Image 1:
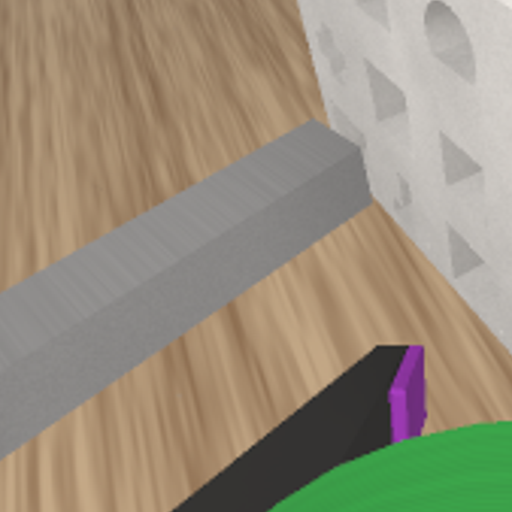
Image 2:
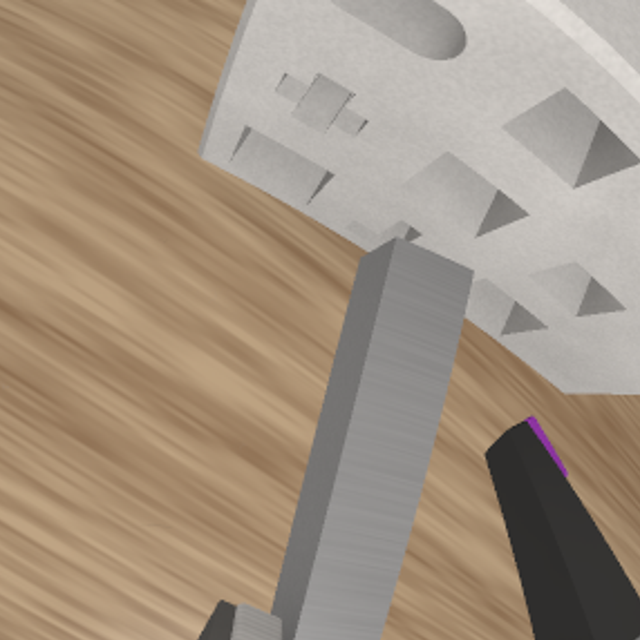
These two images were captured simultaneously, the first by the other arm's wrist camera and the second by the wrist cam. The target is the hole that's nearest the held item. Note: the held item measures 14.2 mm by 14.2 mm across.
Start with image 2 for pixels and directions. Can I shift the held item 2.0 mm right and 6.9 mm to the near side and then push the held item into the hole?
Not yet. Swing the held item's back end 12.2 deg left and 4.1 deg to the near side, pivoting on its tip. Then make that move, and guide it straight in.
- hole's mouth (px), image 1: [389, 108]
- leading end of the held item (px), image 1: [343, 160]
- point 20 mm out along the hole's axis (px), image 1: [292, 148]
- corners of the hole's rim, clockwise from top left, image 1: [363, 56], [404, 93], [415, 160], [377, 122]
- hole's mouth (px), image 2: [462, 198]
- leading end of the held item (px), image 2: [415, 263]
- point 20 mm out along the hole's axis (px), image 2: [413, 295]
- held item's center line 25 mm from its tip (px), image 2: [380, 405]
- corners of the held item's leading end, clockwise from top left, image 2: [360, 257], [396, 236], [474, 270], [431, 285]
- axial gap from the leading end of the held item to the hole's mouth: 11.6 mm
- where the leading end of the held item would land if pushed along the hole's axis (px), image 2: [442, 211]
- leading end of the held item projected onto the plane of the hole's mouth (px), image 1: [395, 138]
